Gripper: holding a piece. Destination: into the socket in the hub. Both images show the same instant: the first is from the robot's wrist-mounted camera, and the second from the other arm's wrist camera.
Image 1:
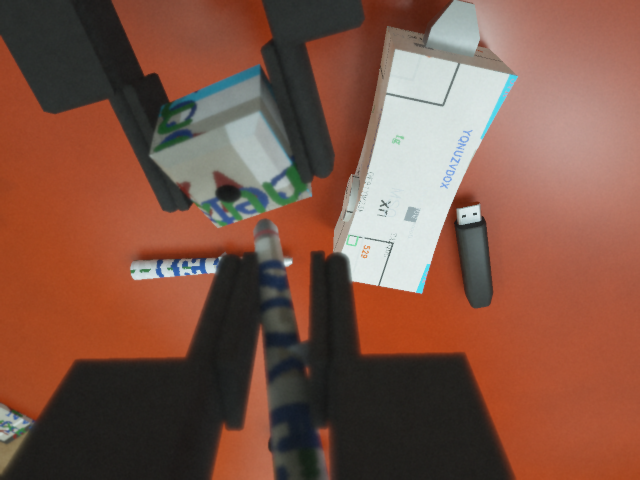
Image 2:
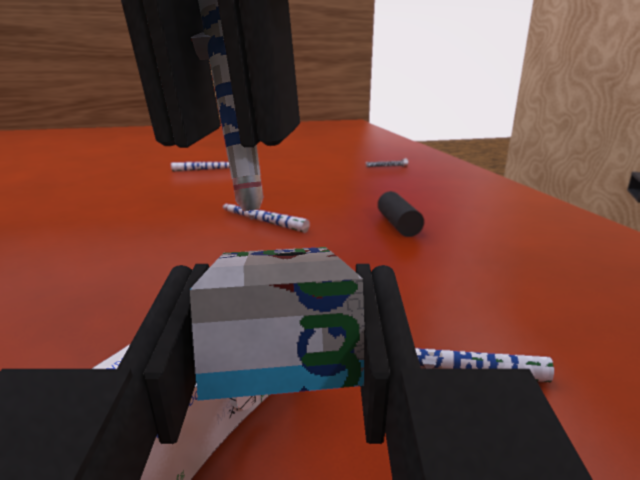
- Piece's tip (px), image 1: (264, 223)
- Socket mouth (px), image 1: (228, 193)
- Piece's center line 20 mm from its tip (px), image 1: (278, 323)
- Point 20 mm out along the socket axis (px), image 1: (223, 286)
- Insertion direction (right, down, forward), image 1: [-0.08, -0.78, 0.62]
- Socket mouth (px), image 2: (290, 254)
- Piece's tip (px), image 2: (251, 210)
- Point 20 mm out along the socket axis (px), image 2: (283, 116)
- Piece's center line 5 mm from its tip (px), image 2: (246, 177)
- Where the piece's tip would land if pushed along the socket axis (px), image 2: (253, 253)
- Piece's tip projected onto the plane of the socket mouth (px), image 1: (264, 195)
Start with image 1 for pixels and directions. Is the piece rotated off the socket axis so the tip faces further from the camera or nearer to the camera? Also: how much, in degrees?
Further, 1°
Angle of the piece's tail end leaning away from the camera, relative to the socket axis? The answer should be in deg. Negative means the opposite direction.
-1
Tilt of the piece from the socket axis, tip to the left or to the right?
Left
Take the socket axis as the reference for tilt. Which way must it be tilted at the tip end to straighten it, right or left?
right
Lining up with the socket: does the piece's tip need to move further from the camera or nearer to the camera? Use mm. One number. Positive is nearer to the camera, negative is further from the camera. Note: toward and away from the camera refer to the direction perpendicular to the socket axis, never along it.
0.2
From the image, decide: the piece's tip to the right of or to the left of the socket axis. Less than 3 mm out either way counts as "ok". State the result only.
Right
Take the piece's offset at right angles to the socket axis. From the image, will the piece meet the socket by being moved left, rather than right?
Yes
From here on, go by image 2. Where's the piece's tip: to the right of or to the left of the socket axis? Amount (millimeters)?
Left, 5.6 mm
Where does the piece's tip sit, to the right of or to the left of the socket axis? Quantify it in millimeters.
Left, 5.6 mm
